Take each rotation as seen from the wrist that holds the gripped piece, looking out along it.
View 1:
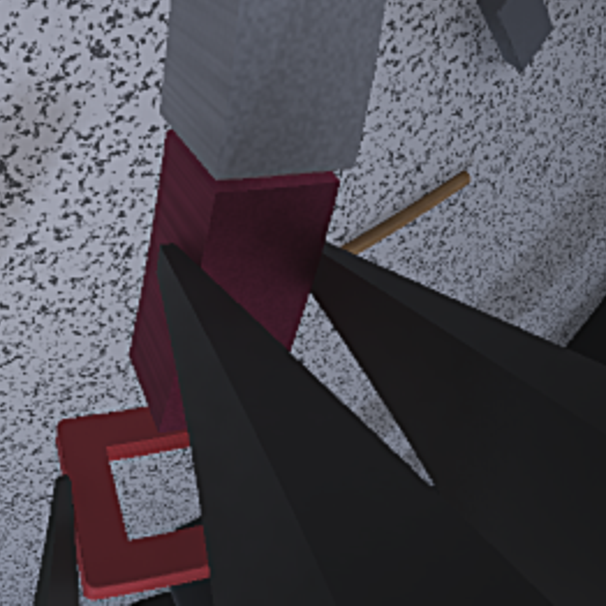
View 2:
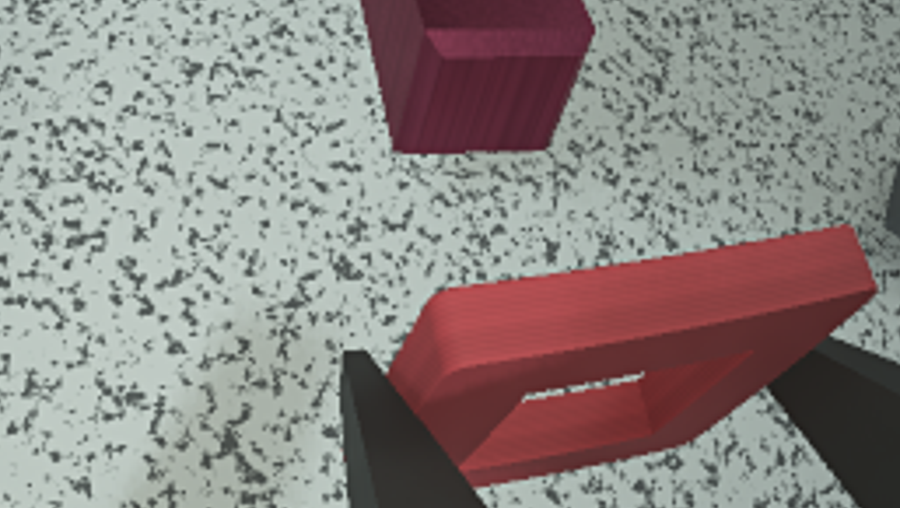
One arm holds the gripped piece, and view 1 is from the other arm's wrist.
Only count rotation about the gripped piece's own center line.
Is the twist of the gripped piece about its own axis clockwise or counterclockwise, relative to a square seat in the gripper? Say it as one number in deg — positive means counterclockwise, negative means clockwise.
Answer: +2
